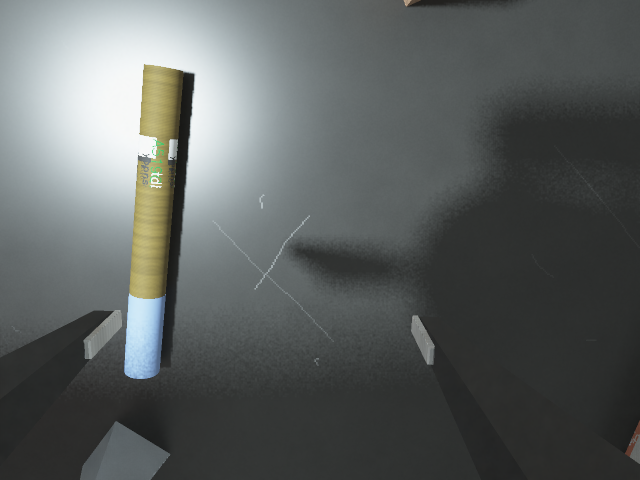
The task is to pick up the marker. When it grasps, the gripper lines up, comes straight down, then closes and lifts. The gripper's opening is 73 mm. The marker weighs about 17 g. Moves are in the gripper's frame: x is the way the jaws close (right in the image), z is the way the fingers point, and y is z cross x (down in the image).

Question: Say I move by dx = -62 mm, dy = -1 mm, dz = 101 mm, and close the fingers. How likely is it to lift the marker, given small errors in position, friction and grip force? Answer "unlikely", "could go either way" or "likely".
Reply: likely
